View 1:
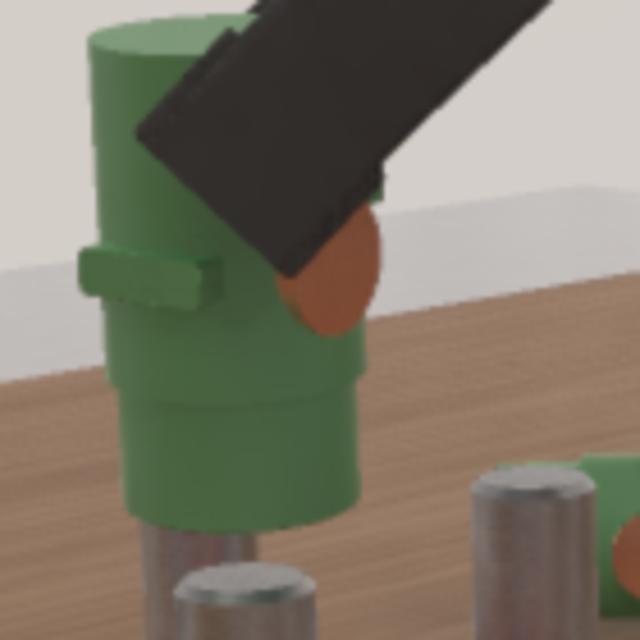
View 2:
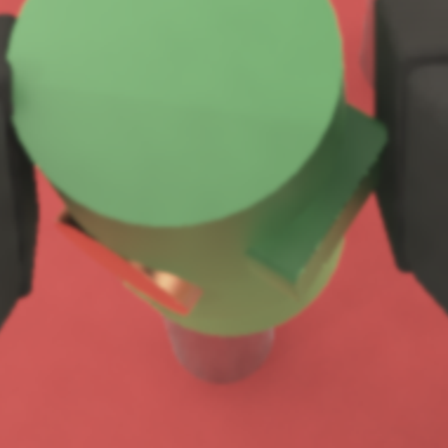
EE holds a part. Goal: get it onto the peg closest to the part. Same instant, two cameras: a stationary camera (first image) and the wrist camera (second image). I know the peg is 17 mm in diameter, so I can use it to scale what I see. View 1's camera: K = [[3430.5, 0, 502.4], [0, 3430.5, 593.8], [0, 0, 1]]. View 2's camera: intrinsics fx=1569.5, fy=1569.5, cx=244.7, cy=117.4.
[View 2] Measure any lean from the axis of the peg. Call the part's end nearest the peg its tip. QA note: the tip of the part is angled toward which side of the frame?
Right
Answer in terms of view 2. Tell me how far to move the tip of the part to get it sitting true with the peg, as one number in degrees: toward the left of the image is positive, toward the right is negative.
4°
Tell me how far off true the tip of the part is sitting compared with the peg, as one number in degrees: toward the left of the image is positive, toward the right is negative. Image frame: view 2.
-4°
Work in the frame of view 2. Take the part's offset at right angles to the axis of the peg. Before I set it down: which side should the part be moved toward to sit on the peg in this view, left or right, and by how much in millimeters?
Left, 3.4 millimeters
